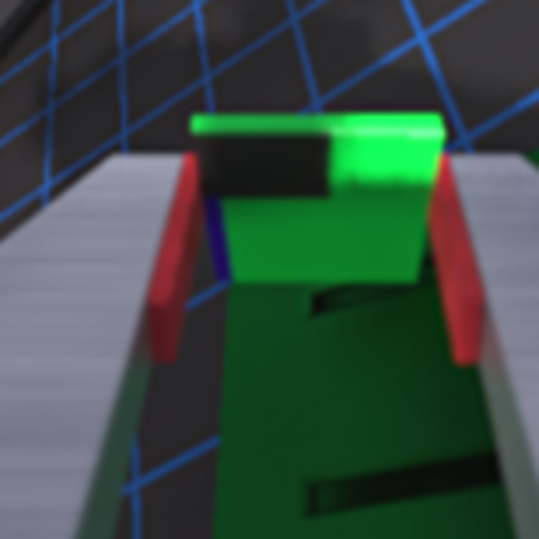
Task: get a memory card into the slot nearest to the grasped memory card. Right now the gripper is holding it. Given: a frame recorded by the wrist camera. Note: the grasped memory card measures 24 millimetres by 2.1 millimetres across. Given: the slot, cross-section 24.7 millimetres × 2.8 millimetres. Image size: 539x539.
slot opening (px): (388, 279)
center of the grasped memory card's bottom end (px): (316, 274)
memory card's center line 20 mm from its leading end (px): (316, 188)
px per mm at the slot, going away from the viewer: 6.7
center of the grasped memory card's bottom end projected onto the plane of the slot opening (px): (347, 292)
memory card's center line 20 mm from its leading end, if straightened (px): (210, 211)
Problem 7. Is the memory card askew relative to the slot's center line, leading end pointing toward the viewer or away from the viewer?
away
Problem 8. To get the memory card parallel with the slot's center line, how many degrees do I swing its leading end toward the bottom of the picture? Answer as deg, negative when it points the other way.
-22
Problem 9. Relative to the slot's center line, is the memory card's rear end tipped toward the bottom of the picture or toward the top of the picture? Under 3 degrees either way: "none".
up
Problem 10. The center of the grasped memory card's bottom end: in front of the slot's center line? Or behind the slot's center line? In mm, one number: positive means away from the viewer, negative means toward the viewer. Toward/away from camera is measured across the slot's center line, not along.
+5
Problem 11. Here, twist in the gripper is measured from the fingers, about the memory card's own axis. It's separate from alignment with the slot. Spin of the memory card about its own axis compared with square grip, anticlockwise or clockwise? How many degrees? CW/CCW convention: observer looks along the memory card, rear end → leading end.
0 degrees
